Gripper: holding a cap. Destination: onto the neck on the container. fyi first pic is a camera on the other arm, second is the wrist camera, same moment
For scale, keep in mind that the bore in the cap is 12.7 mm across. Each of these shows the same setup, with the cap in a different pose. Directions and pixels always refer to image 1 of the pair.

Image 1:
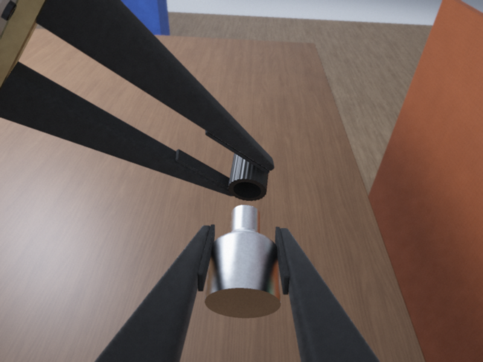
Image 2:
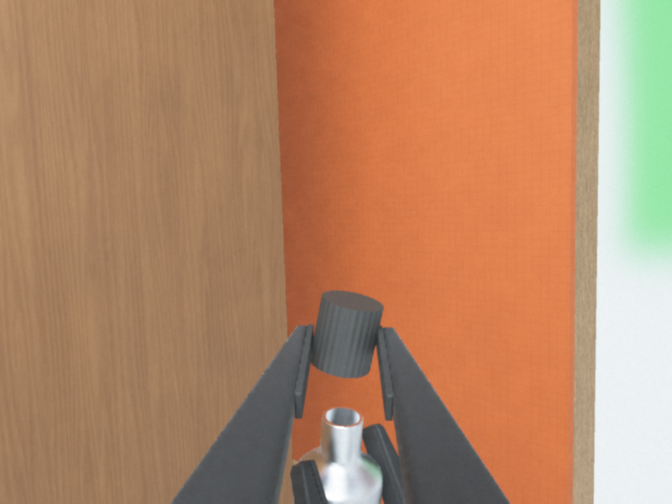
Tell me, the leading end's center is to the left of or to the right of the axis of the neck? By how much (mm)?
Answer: Right, 0.4 mm
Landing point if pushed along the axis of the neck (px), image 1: [246, 217]
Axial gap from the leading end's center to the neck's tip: 15.1 mm

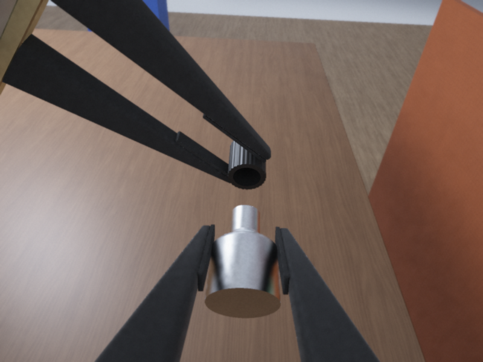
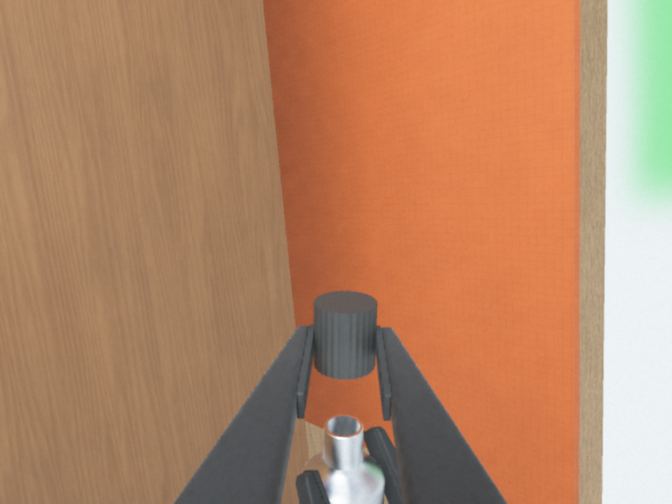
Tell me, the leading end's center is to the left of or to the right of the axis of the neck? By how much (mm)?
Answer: 0.0 mm
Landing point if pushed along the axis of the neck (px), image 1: [245, 213]
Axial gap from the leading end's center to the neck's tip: 20.5 mm

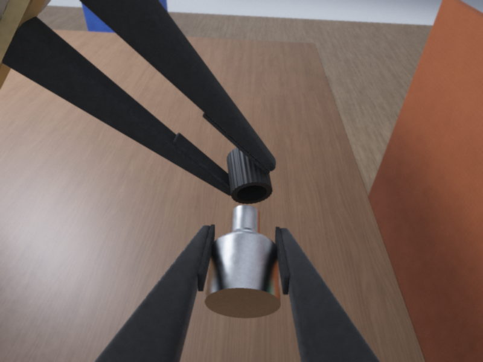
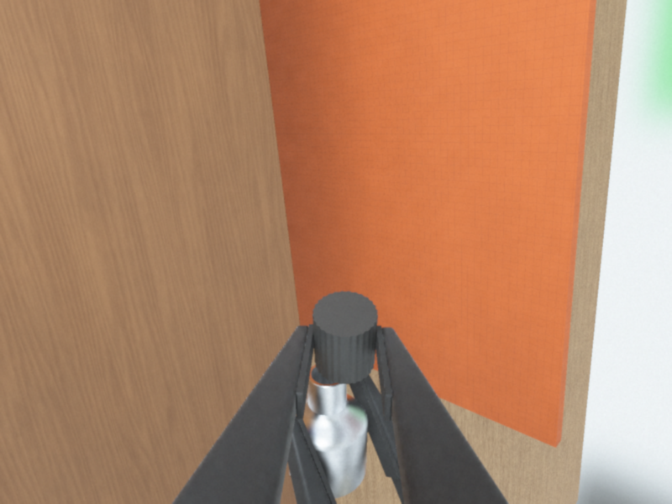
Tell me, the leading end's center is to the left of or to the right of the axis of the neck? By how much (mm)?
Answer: Right, 2.4 mm
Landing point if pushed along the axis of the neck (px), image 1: [251, 206]
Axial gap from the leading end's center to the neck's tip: 6.7 mm
